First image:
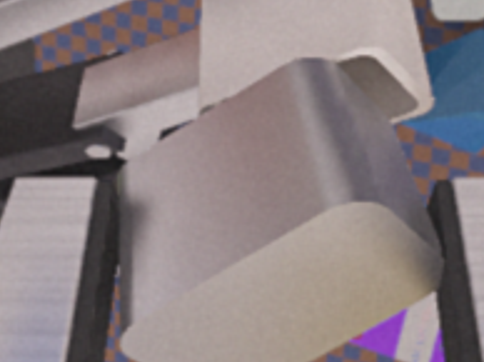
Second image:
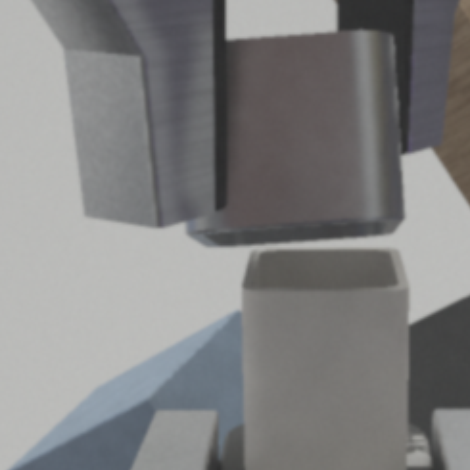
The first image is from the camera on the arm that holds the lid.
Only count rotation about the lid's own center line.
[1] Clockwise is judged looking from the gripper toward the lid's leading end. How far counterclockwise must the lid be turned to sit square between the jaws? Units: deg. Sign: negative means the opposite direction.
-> -33

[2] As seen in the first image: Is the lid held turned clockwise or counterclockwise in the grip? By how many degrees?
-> Counterclockwise, 33°
